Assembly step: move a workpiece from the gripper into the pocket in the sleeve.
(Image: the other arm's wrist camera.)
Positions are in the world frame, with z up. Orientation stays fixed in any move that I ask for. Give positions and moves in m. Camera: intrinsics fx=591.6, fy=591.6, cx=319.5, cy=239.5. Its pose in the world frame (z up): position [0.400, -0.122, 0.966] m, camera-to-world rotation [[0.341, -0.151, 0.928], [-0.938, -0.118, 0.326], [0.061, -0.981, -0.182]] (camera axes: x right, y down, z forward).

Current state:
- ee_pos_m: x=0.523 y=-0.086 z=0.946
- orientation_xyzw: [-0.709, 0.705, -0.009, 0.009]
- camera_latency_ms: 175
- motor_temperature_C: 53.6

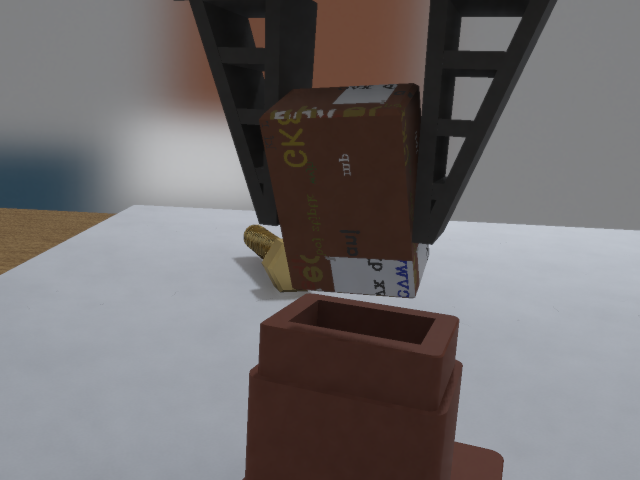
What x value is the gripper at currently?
0.523

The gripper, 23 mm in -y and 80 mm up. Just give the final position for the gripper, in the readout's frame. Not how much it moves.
x=0.523 y=-0.109 z=1.026

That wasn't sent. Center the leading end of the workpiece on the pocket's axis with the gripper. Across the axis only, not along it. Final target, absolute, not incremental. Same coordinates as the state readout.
x=0.528 y=-0.086 z=0.946
